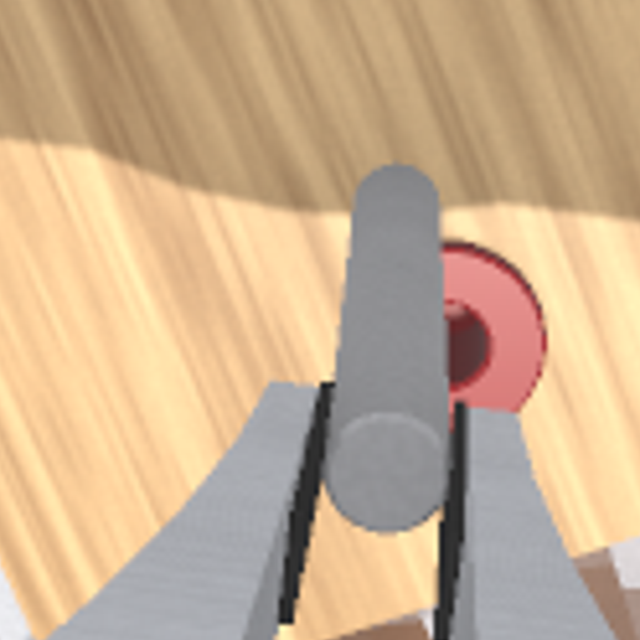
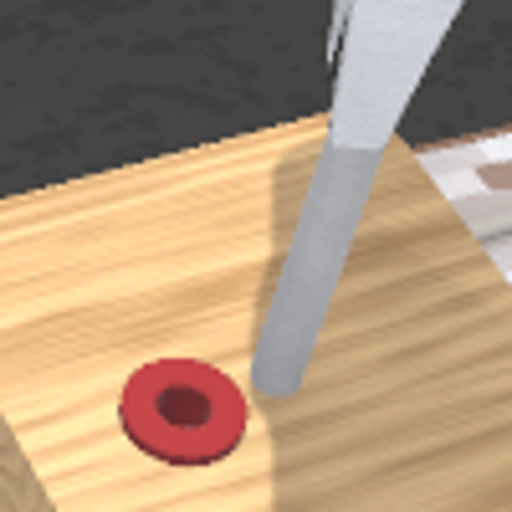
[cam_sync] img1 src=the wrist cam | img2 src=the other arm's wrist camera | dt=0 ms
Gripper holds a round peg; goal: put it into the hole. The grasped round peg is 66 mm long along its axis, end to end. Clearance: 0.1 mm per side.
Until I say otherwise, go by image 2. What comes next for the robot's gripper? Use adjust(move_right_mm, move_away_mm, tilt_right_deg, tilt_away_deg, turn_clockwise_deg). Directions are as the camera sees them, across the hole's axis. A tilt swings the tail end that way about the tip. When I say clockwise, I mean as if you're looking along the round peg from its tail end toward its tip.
adjust(-11.0, -7.9, -2, 1, 0)
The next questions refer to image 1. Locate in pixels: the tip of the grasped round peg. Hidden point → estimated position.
(396, 204)
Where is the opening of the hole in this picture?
(443, 346)
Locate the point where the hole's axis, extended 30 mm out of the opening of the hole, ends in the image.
(435, 472)
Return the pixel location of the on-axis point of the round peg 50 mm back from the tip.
(390, 388)
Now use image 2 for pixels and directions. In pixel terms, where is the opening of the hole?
(184, 404)
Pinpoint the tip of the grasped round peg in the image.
(274, 377)
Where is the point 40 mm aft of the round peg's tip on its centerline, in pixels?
(340, 186)
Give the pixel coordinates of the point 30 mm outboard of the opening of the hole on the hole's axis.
(221, 259)
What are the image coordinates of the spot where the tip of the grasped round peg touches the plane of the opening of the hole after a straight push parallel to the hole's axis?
(273, 383)
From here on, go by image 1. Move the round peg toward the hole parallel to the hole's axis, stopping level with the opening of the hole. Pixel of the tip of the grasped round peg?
(397, 201)
